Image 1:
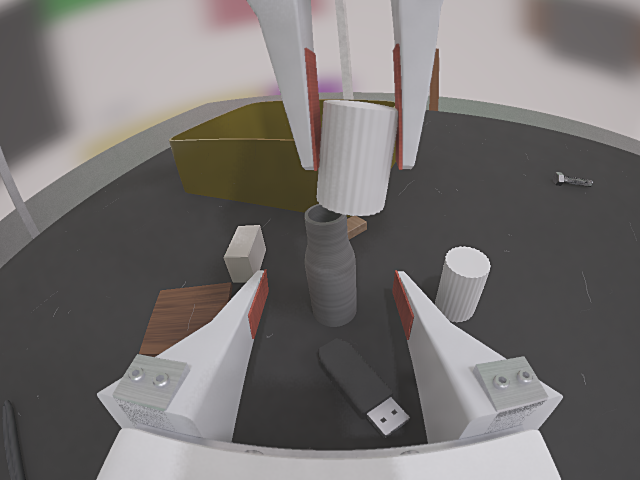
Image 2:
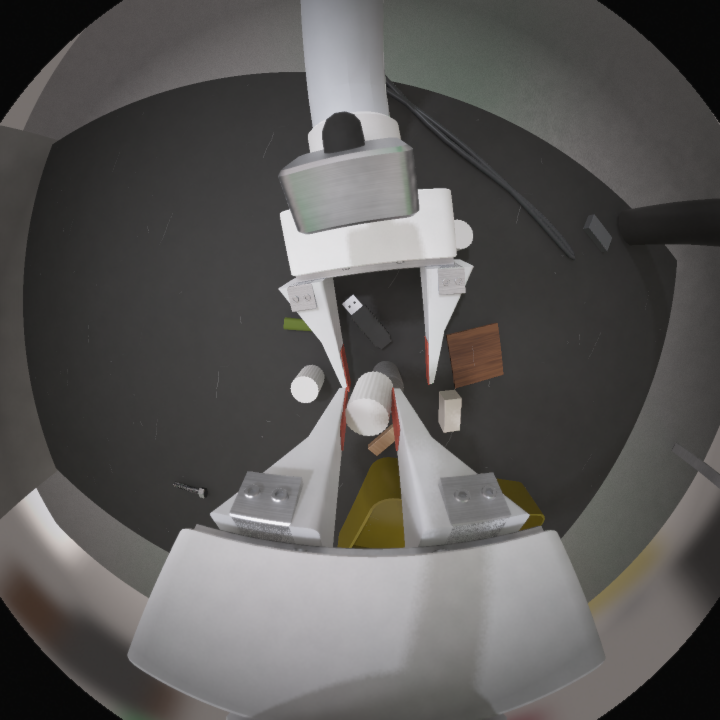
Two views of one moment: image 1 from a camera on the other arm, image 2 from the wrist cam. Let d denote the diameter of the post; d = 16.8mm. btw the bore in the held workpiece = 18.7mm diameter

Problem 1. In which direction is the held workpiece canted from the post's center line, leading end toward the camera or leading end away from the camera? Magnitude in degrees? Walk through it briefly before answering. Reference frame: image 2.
Leading end at [374, 388]
30 mm back along its center line: [366, 416]
If it were straight, that would be at [376, 411]
The difference has a component of 4.7 px away from the camera
At about 1.83 px/mm, that's 4.7 / 1.83 = 2.6 mm
Its rear end leans asin(2.6 / 30) = 5° that way, so its leading end points toward the camera
=> Toward, 5°
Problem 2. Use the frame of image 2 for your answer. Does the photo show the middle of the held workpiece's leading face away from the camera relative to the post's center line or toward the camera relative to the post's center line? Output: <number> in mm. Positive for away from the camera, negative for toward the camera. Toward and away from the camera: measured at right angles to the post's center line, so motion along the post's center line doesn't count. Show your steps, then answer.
Image 2: leading end at [374, 388], post at [391, 401]
Image 1: leading end at [350, 200], post at [325, 212]
Let g be the gap along the axis, d the offset away from image 2's camera, and s the offset to the right in image 2
s ≈ -9.1 mm
In image 2 it looks -9.2 mm out along the axis: 0.41 g + 0.91 d + 0.06 s = -9.2
In image 1 it looks 3.2 mm out along the axis: 0.85 g + 0.52 d + 0.01 s = 3.2
Solving: g = 13.4 mm, d = -15.5 mm
=> -15.5
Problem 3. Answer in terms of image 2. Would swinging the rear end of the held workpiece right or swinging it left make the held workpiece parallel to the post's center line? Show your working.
Leading end at [374, 388]
30 mm back along its center line: [366, 416]
If it were straight, that would be at [376, 411]
The difference has a component of 10.3 px left
At about 2.06 px/mm, that's 10.3 / 2.06 = 5.0 mm
Its rear end leans asin(5.0 / 30) = 10° that way, so its leading end points right
=> Right
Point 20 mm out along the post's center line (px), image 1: [320, 166]
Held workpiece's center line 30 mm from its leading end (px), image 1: [361, 108]
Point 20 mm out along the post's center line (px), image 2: [394, 415]
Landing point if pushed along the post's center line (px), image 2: [374, 381]
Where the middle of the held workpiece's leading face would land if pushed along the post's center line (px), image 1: [352, 233]
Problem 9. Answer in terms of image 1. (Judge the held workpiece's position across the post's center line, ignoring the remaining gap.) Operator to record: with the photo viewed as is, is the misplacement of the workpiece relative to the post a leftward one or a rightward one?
Rightward
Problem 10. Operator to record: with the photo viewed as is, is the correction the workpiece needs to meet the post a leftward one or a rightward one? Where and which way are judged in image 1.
Leftward
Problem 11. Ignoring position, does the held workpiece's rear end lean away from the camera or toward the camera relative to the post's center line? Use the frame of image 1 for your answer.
Away
